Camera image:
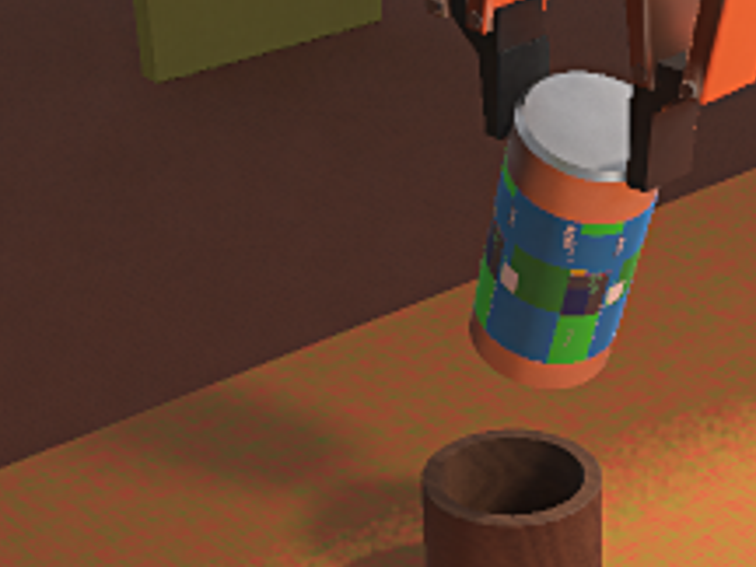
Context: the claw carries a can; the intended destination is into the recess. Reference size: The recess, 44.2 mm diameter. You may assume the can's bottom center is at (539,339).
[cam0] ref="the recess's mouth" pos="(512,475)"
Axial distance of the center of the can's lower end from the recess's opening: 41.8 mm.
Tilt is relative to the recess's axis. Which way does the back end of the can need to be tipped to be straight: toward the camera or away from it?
The back end needs to be tipped away from the camera.

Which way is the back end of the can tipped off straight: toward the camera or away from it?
The back end is tipped toward the camera.

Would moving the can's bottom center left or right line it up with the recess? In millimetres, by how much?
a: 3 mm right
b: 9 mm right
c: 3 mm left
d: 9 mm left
d

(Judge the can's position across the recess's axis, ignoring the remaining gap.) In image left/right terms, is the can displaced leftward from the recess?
No

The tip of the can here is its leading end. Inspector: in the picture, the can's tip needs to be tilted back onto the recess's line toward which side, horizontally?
Right

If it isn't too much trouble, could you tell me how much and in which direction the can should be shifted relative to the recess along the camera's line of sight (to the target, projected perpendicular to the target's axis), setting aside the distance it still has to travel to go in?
9 mm toward the camera

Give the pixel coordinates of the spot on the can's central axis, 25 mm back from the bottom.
(554,280)

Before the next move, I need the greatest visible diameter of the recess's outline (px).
146

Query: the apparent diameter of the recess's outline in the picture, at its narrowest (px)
78

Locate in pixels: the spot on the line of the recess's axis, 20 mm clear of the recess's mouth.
(511,418)

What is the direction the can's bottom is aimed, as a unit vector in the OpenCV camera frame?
[-0.24, 0.60, 0.76]

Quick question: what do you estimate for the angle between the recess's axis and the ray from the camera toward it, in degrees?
58

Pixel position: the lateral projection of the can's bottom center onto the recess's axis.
(509,353)

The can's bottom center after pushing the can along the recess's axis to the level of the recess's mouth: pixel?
(540,459)
